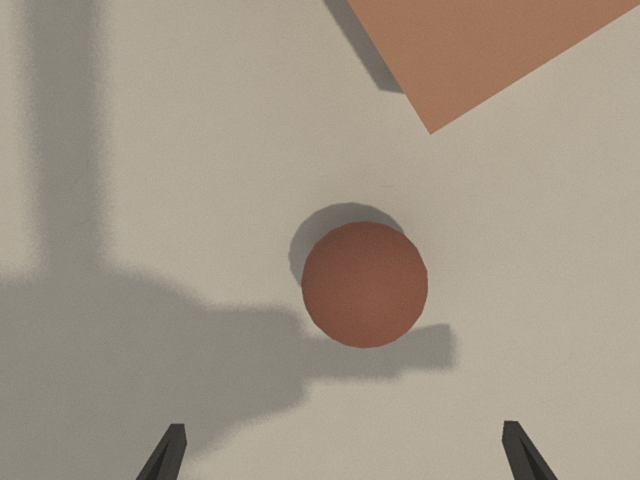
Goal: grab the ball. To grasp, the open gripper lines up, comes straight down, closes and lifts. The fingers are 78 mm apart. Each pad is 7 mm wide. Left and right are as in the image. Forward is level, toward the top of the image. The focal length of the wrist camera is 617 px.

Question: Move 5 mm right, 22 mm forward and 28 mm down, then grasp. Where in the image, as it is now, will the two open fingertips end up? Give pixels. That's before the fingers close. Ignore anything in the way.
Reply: (220, 298) and (507, 293)

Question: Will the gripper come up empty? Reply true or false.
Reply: false

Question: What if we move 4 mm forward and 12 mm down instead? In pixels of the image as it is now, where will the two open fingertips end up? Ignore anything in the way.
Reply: (194, 388) and (493, 385)

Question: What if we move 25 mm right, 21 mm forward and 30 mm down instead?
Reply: (290, 298) and (576, 294)

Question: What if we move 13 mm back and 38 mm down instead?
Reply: (215, 380) and (467, 377)

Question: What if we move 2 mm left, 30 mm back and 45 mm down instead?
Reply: (218, 406) and (453, 404)
